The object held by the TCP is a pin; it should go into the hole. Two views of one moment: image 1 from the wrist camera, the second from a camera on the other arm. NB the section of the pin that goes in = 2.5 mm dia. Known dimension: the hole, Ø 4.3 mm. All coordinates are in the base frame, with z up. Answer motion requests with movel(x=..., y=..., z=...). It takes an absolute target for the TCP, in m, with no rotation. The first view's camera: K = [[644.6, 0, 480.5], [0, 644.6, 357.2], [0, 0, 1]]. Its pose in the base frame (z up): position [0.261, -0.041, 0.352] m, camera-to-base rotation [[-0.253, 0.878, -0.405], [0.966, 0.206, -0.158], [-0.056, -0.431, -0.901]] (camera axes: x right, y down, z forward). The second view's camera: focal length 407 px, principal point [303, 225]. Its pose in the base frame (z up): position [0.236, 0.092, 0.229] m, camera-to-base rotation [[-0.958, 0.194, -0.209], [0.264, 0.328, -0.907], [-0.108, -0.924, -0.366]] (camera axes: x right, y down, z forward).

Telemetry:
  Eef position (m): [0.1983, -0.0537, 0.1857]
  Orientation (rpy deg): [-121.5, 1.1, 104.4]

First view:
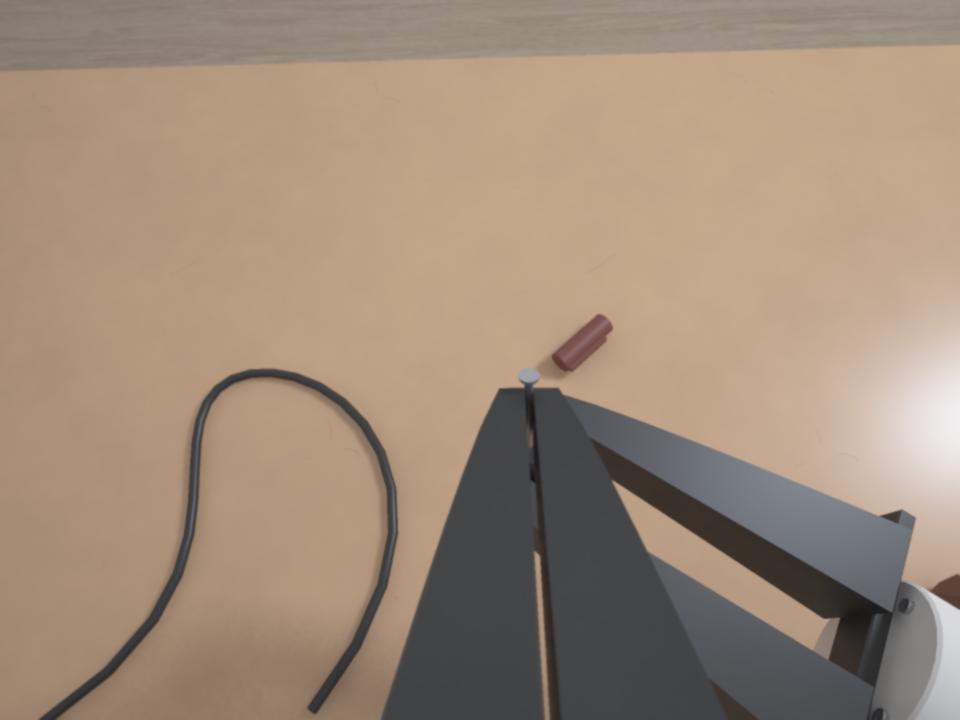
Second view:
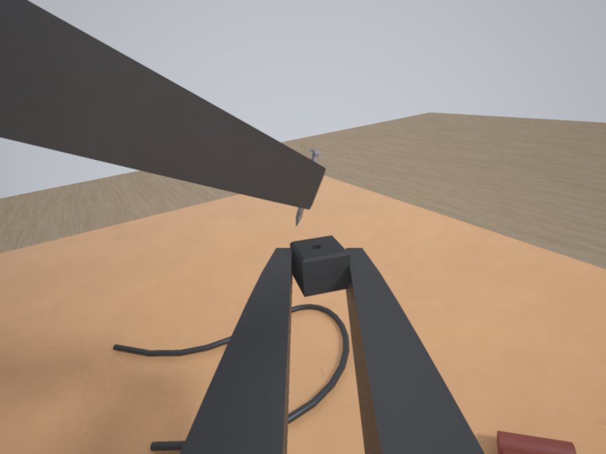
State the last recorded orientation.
[-121.5, 1.1, 104.4]

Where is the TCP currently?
[0.1983, -0.0537, 0.1857]

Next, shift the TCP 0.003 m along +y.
movel(x=0.1983, y=-0.0507, z=0.1857)
